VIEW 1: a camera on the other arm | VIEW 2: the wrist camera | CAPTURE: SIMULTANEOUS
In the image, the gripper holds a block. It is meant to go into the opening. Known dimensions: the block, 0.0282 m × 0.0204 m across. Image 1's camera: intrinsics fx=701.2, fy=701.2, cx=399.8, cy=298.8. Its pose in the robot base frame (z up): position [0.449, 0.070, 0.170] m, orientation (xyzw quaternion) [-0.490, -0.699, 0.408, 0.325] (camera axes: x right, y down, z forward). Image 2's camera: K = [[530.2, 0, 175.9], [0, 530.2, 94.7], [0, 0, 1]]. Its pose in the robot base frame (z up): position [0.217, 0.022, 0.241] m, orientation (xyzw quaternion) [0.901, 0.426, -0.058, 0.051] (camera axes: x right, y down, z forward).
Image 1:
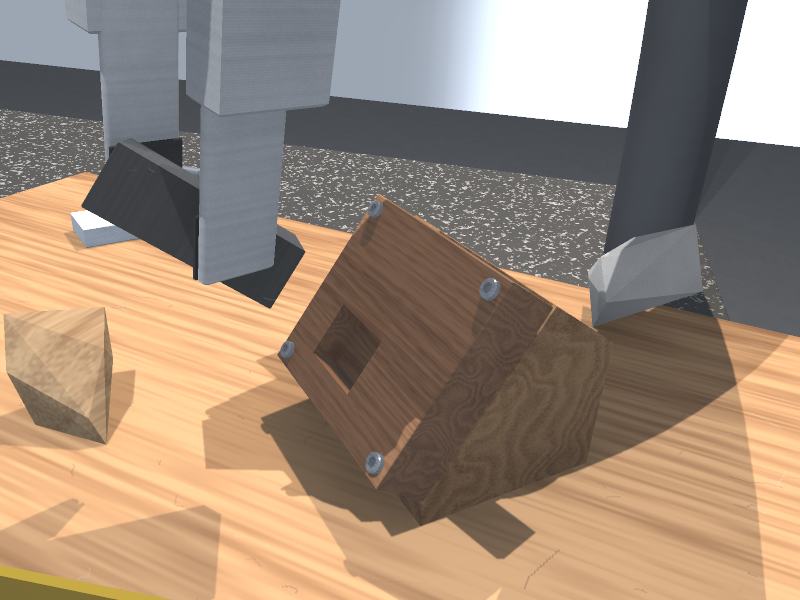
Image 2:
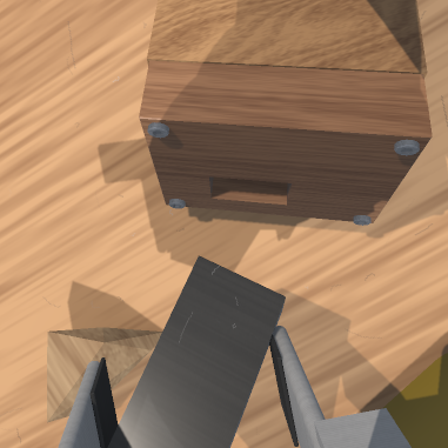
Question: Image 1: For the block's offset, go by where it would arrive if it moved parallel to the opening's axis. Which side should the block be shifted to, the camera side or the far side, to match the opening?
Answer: The far side, 2.8 mm.
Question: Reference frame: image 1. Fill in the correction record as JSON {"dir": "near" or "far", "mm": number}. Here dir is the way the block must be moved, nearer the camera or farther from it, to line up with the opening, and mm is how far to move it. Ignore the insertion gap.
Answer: {"dir": "far", "mm": 2.8}
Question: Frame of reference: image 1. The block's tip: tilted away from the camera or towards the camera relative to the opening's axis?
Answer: towards
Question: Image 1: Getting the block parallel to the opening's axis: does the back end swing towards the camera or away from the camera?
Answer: towards
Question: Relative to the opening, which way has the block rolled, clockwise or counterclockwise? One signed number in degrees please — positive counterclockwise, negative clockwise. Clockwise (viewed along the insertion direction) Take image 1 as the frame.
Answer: 1.3
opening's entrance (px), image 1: x=345, y=347
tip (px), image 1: x=284, y=270
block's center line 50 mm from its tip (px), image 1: x=136, y=186
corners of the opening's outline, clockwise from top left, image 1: x=343, y=304, x=381, y=341, x=347, y=394, x=312, y=352
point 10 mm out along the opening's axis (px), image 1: x=324, y=338
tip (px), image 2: x=241, y=283
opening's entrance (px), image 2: x=249, y=191
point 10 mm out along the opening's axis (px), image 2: x=247, y=217
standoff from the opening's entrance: 0.0371 m
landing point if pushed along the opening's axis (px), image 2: x=248, y=174
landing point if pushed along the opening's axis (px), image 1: x=367, y=310
